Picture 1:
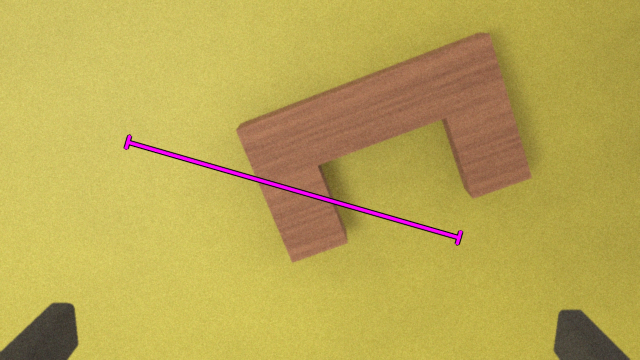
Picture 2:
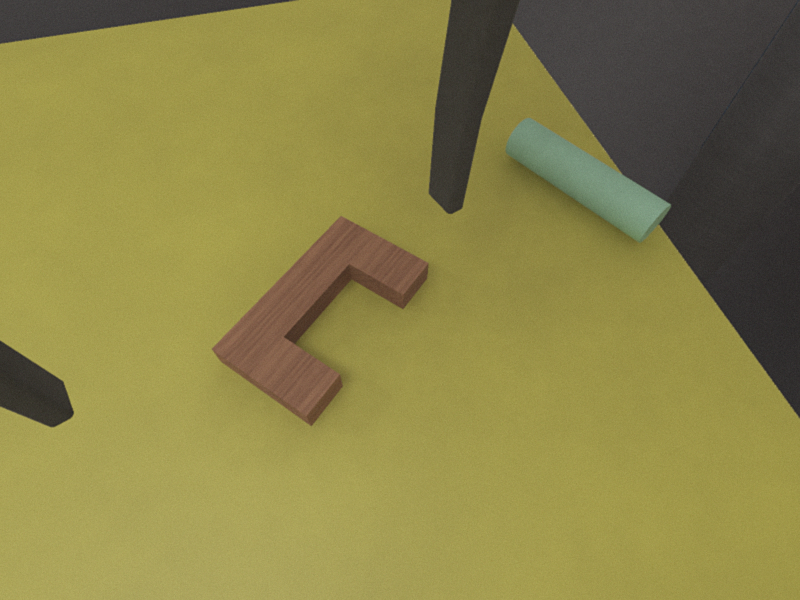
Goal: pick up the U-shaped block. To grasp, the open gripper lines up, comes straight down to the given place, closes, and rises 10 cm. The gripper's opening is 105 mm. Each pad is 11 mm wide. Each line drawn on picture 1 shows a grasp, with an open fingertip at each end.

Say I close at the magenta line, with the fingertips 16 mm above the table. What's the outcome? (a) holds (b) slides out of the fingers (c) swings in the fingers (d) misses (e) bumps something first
d

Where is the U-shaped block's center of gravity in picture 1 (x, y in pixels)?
[379, 137]
